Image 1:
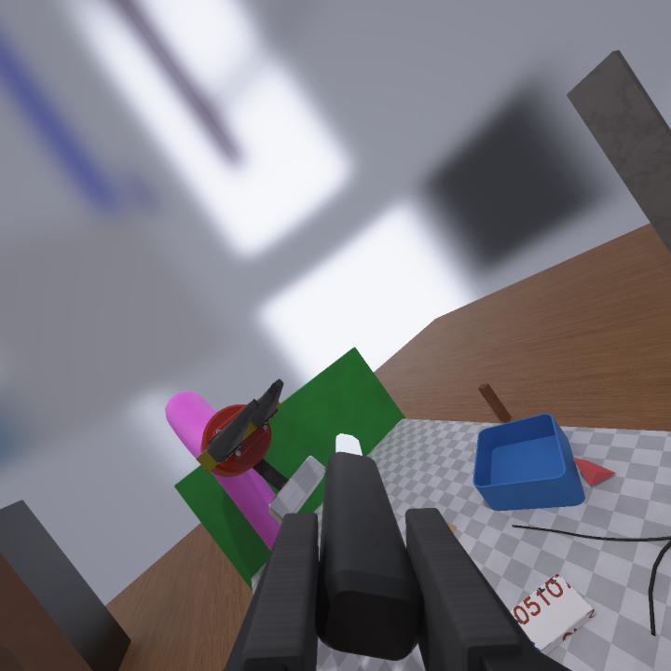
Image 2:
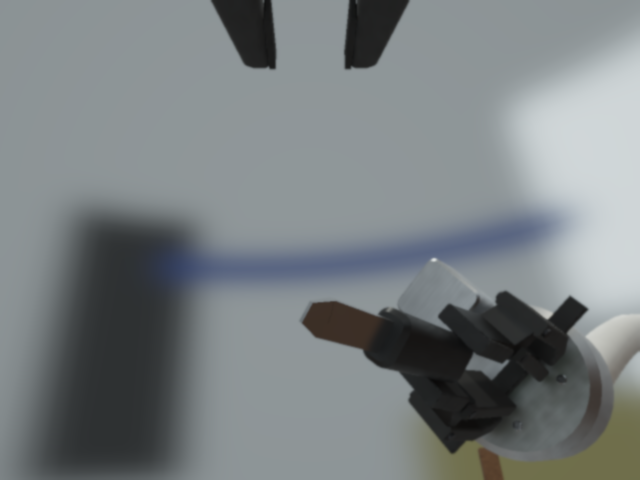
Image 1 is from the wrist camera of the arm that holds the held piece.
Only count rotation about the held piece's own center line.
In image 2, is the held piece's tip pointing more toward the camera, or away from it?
Toward
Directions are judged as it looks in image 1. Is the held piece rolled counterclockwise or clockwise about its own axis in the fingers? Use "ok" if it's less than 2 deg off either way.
Clockwise
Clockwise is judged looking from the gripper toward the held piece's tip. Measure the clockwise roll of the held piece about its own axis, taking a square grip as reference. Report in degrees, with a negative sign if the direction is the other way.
13
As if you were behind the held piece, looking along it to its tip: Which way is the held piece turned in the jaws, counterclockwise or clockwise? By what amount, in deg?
Clockwise, 13 deg
